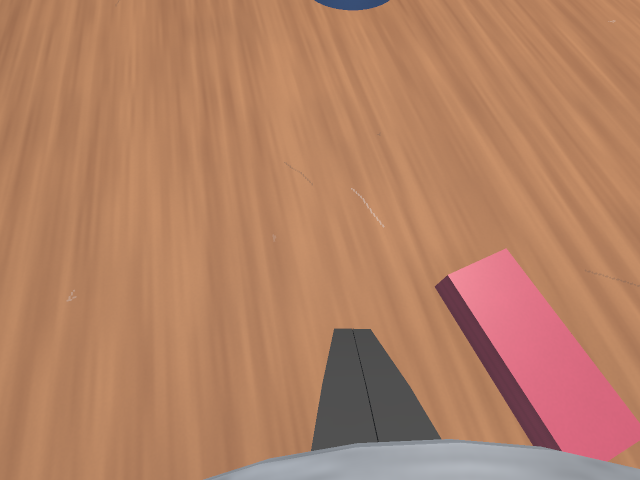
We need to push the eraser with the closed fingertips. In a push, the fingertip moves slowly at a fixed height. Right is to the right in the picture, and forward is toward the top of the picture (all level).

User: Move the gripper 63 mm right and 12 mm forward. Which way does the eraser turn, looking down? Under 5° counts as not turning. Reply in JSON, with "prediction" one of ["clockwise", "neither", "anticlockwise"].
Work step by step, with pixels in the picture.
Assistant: The push goes from [351, 342] to [542, 303].
In the picture, it goes mostly right.
The center of mass is at [524, 349].
The push's line passes above the center of mass.
Pushing right, above the center of mass, turns it clockwise.
Answer: {"prediction": "clockwise"}
